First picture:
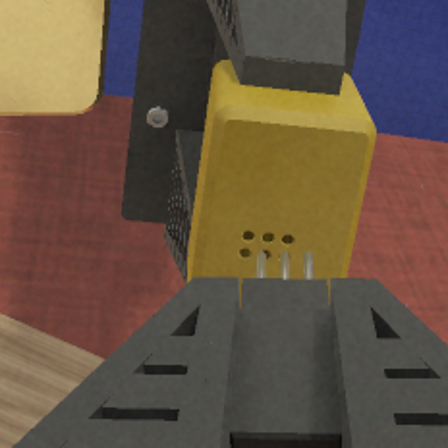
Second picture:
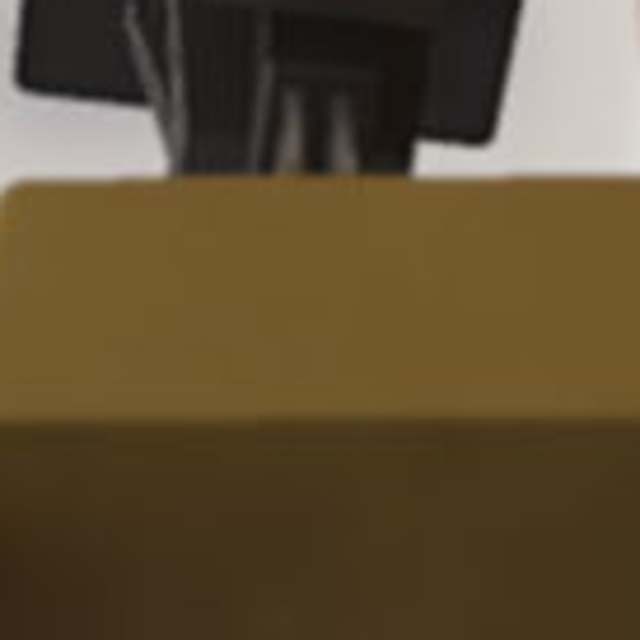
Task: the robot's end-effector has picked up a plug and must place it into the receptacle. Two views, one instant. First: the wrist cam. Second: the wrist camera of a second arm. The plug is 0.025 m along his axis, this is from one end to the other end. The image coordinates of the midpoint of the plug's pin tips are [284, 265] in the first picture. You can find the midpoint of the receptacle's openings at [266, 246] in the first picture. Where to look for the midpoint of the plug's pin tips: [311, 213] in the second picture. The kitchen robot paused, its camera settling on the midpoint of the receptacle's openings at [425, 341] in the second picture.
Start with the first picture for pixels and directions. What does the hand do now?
Tilt the plug's rear end 5.4° right and 2.5° away from the camera, pivoting on its tip. Roll it 9.3° clockwise, as seen from its rear end. Move the plug 0.0018 m left and 0.0050 m away from the camera. Then slide it straight in.
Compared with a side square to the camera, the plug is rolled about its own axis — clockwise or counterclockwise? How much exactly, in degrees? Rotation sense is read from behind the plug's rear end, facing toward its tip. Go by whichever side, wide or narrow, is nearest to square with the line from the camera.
0.0°
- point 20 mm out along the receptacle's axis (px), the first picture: [282, 371]
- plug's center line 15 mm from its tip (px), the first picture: [285, 368]
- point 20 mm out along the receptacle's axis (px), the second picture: [412, 107]
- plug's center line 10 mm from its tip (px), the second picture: [313, 94]
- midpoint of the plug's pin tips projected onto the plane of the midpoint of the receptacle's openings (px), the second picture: [304, 349]
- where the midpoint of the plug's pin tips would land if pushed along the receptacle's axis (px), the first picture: [275, 211]
